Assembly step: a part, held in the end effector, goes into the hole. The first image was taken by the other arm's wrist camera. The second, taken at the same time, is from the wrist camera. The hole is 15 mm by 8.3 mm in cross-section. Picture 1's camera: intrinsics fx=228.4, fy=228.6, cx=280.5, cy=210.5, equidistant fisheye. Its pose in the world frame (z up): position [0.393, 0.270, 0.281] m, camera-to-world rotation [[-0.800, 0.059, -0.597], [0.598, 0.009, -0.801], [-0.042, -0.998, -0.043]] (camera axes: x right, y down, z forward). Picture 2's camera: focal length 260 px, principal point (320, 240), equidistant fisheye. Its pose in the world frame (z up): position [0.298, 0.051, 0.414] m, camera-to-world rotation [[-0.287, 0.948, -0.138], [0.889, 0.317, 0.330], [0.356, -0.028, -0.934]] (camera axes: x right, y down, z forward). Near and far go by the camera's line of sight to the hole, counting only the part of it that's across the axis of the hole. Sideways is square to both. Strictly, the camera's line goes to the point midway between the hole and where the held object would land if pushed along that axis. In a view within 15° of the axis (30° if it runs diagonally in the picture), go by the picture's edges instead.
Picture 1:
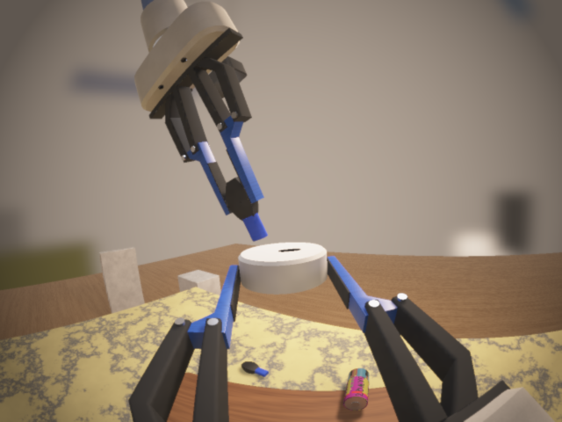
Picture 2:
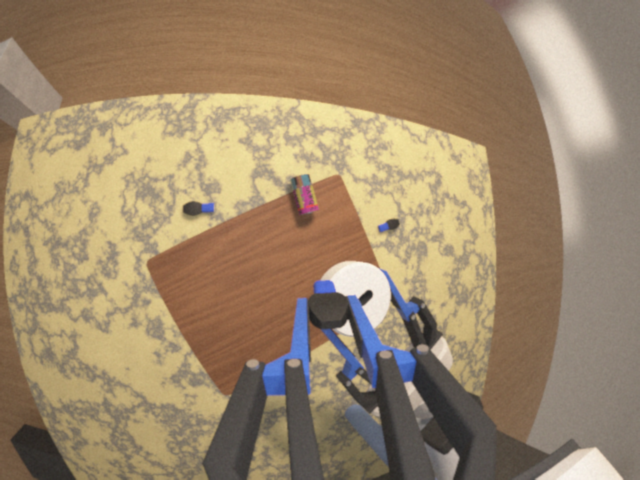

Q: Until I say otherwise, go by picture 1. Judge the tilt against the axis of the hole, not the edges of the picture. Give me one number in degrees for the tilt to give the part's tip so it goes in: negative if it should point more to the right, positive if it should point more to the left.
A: +21.0°
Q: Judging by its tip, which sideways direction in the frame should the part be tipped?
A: Left
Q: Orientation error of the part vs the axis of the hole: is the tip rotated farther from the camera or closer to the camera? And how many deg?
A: 1.8 deg farther
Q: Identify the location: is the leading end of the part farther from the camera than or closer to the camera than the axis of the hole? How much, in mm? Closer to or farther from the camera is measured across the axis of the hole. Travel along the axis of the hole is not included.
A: 31 mm farther
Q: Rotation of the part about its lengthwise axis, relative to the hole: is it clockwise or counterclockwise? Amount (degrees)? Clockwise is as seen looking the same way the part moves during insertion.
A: 33.9 deg clockwise
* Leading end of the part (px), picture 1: (260, 238)
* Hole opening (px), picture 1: (289, 250)
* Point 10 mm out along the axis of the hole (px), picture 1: (288, 234)
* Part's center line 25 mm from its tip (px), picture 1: (246, 209)
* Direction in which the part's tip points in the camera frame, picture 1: [0.42, 0.90, 0.08]
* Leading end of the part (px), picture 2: (323, 285)
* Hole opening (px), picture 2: (365, 297)
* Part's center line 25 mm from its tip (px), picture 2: (326, 302)
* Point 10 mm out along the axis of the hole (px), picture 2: (372, 300)
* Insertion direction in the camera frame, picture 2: [-0.33, 0.01, 0.94]
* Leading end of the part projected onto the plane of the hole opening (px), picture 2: (321, 284)
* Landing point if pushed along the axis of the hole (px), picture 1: (260, 243)
